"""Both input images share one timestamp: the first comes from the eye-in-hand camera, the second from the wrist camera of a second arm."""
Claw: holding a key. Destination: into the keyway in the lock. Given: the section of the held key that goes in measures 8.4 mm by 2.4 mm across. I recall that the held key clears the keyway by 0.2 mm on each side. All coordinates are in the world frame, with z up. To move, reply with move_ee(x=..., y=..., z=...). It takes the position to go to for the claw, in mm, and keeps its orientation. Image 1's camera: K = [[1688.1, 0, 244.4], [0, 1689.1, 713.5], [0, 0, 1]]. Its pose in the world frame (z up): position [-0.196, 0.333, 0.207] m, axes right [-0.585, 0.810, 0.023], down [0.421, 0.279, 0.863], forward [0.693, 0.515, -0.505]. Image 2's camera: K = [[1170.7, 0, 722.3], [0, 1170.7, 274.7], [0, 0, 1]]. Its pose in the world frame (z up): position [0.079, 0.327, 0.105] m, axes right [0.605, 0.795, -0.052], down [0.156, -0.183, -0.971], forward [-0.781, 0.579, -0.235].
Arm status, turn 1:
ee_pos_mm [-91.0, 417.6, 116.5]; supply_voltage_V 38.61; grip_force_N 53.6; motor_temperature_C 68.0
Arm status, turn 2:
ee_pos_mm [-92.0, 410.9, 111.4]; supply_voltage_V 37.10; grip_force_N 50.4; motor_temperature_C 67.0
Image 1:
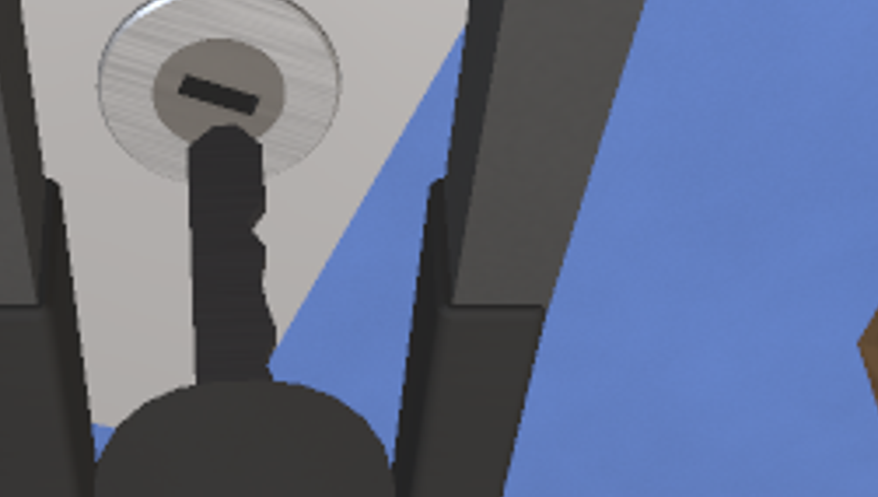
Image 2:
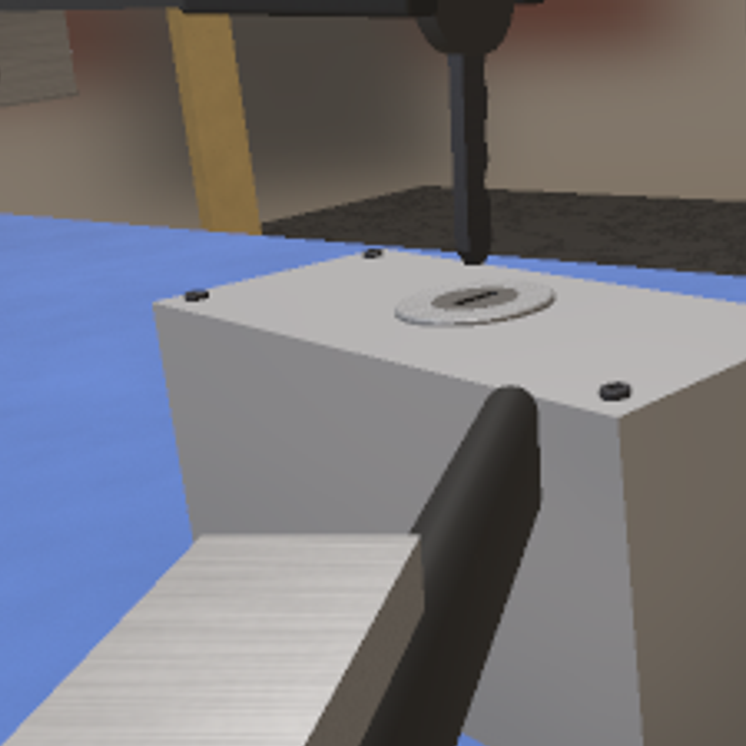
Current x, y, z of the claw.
[-92.0, 410.9, 111.4]
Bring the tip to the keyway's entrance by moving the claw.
move_ee(x=-91.8, y=410.2, z=105.7)
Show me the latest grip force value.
50.4 N
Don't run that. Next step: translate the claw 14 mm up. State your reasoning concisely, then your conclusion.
Now at [-92.0, 410.9, 111.4]
Move by [0.0, 0.0, 14.0]
x: -92.0 + 0.0 = -92.0
y: 410.9 + 0.0 = 410.9
z: 111.4 + 14.0 = 125.4
Final answer: move_ee(x=-92.0, y=410.9, z=125.4)
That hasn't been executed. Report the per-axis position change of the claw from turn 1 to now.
[-1.0, -6.7, -5.1]
